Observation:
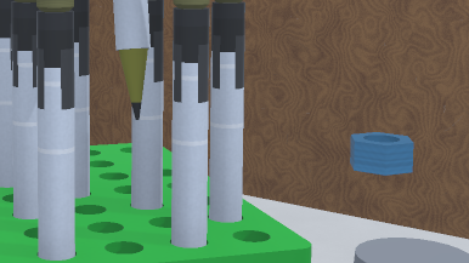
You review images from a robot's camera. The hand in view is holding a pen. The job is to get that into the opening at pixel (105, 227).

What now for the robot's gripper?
Swing the pen's top 3° right and 10° toward the camera, pivoting on its leading end. Move the pen 7.1 mm left and 4.7 mm away from the camera. Then guide it straight in.

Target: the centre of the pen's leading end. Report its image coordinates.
(137, 120)

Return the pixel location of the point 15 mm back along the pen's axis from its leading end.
(133, 52)

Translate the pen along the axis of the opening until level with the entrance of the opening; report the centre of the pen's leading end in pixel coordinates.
(136, 233)

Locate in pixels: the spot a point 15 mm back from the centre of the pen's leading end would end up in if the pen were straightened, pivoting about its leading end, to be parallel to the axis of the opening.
(137, 52)
